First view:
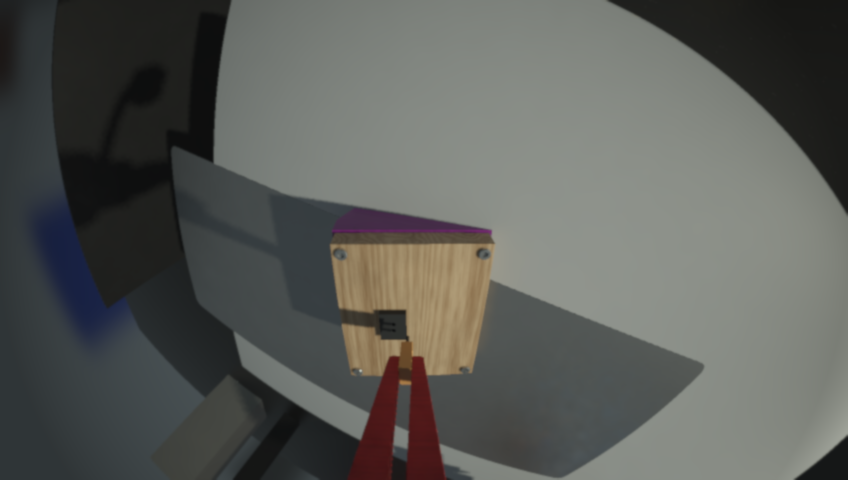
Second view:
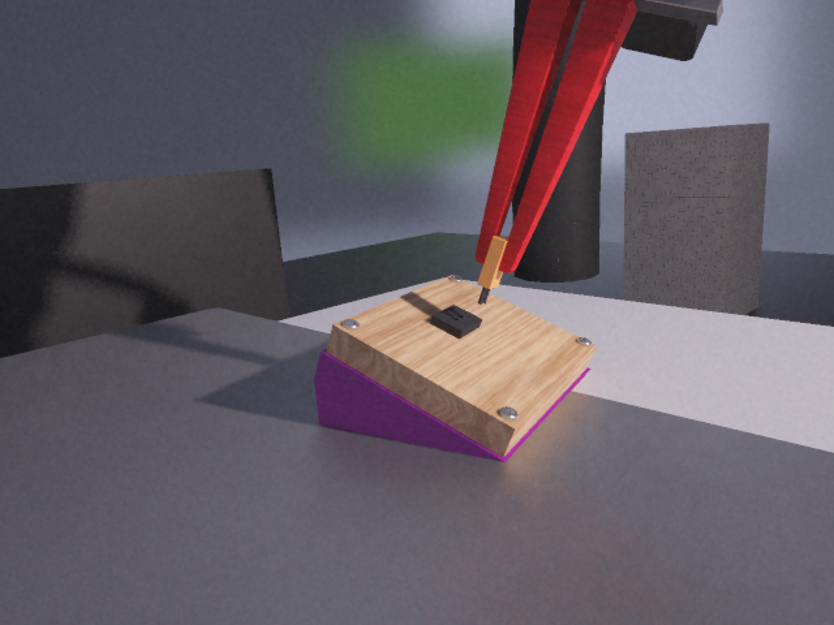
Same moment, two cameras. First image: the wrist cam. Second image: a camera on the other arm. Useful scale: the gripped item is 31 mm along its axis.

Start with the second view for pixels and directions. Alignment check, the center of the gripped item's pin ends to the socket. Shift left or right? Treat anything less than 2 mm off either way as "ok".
left

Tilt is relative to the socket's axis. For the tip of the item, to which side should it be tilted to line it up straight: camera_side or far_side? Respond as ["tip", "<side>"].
["tip", "far_side"]

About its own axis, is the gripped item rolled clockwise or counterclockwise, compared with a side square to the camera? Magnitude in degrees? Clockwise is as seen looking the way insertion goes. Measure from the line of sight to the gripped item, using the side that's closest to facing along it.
Hard to tell from this view: somewhere between 47 degrees clockwise and 9 degrees clockwise. A closer look or another angle would help.

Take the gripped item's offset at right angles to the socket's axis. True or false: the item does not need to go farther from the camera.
False

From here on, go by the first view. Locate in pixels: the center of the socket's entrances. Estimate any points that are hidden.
[393, 327]

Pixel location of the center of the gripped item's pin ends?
[408, 340]

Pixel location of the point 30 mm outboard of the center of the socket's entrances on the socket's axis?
[392, 366]

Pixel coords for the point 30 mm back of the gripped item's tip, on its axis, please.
[405, 375]

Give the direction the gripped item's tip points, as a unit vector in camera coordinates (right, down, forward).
[0.00, -0.30, 0.96]

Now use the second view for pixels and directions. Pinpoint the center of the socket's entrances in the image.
[457, 317]

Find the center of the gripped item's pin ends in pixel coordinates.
[481, 303]

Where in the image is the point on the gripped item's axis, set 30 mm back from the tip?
[503, 240]

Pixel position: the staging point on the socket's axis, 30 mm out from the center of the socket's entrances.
[477, 258]

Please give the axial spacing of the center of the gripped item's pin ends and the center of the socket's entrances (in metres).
0.011 m

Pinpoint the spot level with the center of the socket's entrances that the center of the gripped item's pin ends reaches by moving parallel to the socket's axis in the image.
[474, 325]

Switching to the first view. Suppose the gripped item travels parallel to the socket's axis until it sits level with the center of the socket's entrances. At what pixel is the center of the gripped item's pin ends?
[407, 327]

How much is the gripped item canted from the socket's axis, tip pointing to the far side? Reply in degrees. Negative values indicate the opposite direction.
10

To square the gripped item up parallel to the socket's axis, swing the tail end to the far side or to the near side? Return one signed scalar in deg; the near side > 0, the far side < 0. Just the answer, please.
-10
